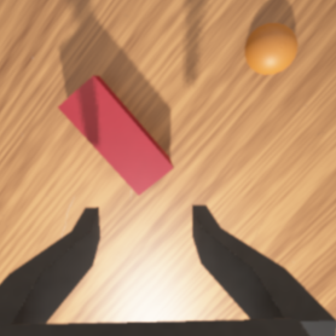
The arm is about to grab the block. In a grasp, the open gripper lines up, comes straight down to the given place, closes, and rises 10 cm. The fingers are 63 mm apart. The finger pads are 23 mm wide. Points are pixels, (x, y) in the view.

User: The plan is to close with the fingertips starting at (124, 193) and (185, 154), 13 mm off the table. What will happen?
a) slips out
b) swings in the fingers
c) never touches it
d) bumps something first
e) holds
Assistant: e
